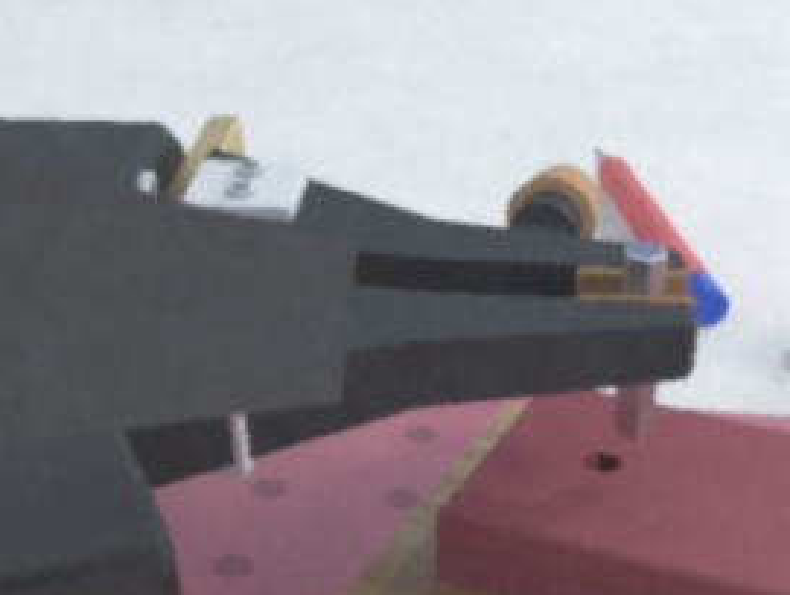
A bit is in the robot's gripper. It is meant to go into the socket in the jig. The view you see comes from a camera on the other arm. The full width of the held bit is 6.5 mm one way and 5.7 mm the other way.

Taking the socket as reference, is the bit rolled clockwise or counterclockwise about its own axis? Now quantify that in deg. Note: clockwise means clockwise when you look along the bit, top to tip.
Can't tell exactly from this view: probably between 28.0 degrees clockwise and 5.0 degrees counterclockwise. A closer look or another angle would help.
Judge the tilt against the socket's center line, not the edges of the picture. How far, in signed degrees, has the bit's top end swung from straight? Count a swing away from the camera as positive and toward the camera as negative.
-4.9°
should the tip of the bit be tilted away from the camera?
no
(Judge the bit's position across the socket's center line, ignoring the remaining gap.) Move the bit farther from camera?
Yes
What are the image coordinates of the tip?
(633, 430)
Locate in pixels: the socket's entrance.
(602, 462)
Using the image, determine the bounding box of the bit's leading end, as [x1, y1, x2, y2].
[614, 419, 652, 441]
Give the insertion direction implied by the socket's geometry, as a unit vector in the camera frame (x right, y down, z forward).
[-0.06, 0.89, 0.46]
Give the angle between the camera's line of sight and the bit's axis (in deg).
55.9 degrees
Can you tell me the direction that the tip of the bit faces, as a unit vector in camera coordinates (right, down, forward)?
[-0.04, 0.85, 0.53]
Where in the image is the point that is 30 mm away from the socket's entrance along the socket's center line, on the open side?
(616, 290)
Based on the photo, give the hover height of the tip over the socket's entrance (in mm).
8 mm
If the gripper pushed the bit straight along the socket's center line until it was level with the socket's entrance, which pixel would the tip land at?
(629, 472)
